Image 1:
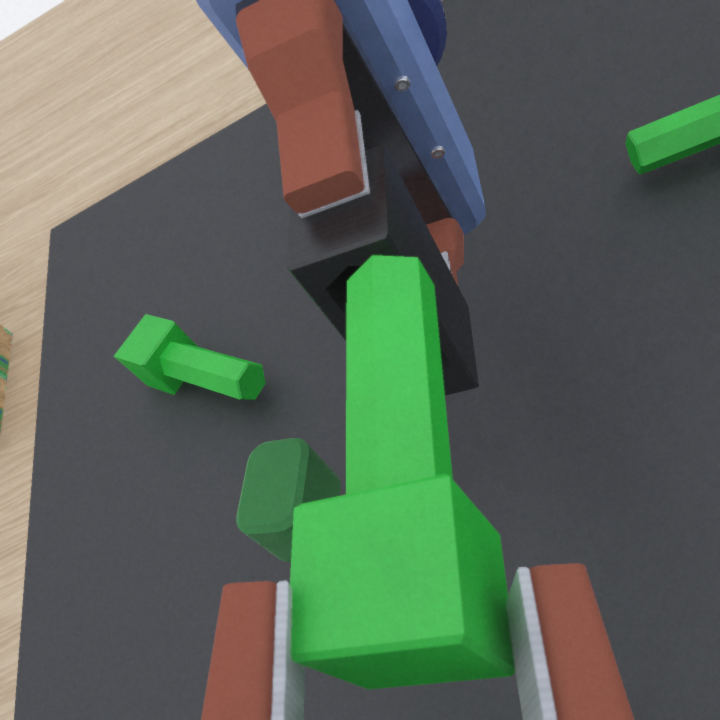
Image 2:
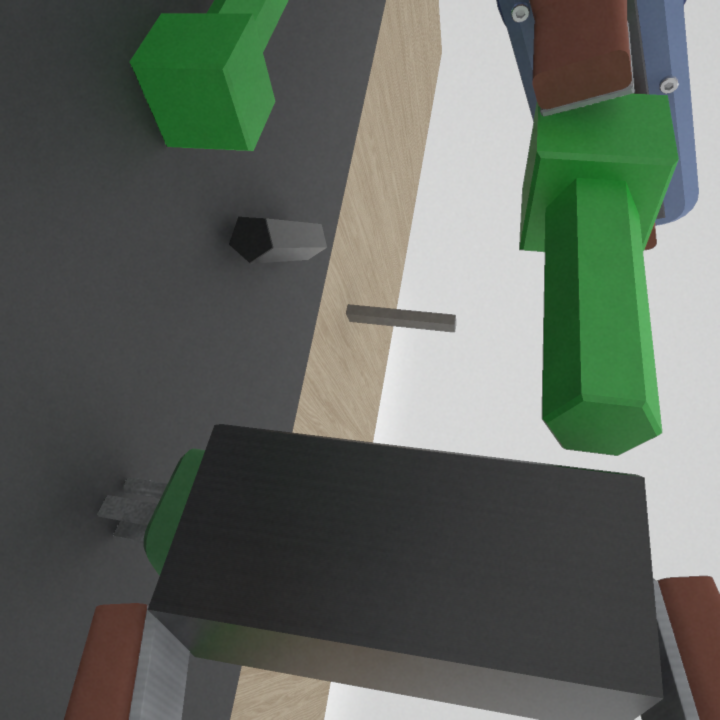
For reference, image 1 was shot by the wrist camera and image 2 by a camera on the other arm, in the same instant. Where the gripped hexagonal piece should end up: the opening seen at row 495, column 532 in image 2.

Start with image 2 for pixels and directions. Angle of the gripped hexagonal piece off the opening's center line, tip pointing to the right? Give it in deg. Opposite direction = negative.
0
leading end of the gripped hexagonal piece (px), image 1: (390, 280)
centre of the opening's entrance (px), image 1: (366, 291)
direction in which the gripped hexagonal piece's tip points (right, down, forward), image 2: [-0.18, 0.79, -0.59]
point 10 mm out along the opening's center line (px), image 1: (366, 321)
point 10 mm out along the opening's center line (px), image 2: (533, 447)

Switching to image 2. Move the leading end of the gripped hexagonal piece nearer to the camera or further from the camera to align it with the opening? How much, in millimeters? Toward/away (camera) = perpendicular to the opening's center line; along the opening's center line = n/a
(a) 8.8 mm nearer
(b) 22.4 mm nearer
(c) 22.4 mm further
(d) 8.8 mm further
d

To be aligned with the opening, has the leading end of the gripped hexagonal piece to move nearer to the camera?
no
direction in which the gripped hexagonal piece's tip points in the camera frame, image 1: [-0.01, -0.82, 0.58]
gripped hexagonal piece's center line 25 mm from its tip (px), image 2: (596, 320)
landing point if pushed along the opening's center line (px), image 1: (389, 253)
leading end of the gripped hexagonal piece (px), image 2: (601, 429)
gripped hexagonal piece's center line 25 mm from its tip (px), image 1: (394, 369)
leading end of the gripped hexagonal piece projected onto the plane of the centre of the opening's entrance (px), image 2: (603, 474)
